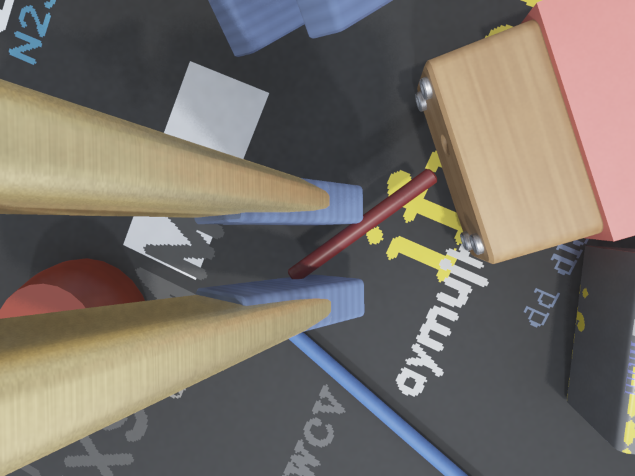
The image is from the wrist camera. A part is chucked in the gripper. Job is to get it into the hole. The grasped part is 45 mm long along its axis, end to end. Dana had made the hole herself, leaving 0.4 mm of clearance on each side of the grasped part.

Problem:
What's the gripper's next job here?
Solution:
Swing the part's rear end 18° toward the top of the picture and 5° to the far side, pivoting on its tip. Move the part 5.8 mm toward the top of the picture and 2.6 mm to the far side. Then guide it straight in.
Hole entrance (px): [445, 145]
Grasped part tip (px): [432, 174]
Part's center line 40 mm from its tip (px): [305, 266]
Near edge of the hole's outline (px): [447, 144]
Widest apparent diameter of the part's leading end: 13 px
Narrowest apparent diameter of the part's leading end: 3 px
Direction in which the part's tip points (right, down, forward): [0.80, -0.59, -0.10]
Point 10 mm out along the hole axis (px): [406, 159]
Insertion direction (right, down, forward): [0.94, -0.31, -0.17]
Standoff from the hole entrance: 5.3 mm
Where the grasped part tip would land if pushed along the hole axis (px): [454, 167]
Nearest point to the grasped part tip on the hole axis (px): [424, 153]
